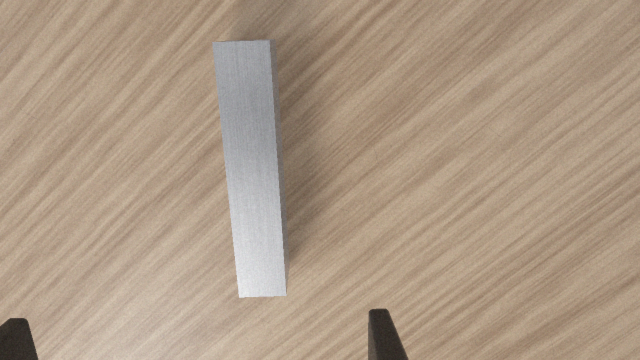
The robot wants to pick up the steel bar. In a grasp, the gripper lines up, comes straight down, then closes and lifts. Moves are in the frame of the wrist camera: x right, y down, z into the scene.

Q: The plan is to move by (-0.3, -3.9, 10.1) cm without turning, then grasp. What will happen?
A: It's held firmly, and lifts cleanly.
